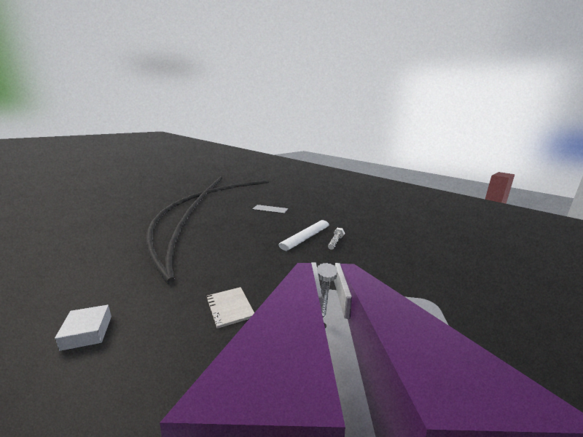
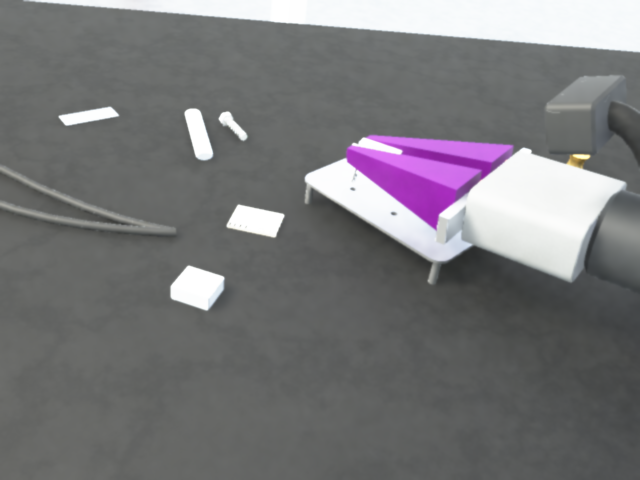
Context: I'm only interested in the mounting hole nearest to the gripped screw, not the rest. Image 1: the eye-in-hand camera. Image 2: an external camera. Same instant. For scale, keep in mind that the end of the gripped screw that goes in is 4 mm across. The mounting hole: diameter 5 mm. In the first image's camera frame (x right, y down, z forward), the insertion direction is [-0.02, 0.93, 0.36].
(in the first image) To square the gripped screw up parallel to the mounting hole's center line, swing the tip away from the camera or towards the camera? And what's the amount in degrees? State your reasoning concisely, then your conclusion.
If it were straight, the gripped screw would be seen about 50° from end-on
It's seen about 40° from end-on
Its tail end leans 50 - 40 = 10° towards the camera, so its tip points away from the camera
So: 10° towards
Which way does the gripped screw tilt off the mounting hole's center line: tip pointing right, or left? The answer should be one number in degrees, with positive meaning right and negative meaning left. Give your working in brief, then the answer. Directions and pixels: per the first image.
Tip at (322, 314)
30 mm back along its center line: (327, 271)
If it were straight, that would be at (325, 263)
The difference has a component of 1.8 px right
At about 2.17 px/mm, that's 1.8 / 2.17 = 0.8 mm
Its tail end leans asin(0.8 / 30) = 2° that way, so its tip points left
So: -2
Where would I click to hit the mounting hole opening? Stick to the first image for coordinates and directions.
(321, 325)
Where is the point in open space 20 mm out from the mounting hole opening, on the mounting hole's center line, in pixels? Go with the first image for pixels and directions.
(324, 293)
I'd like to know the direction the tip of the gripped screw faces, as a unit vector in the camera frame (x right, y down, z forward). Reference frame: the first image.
[-0.02, 0.85, 0.53]
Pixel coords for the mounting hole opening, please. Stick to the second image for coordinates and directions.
(353, 188)
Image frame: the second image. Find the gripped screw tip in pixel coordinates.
(352, 181)
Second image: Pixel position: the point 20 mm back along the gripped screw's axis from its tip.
(361, 157)
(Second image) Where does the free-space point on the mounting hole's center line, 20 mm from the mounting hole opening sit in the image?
(357, 163)
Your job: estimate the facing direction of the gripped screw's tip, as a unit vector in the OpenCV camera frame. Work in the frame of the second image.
[-0.26, 0.71, 0.65]
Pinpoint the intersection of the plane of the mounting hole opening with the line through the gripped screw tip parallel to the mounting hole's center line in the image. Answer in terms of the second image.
(351, 188)
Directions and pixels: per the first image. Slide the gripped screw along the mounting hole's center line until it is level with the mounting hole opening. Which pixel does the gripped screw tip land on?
(321, 323)
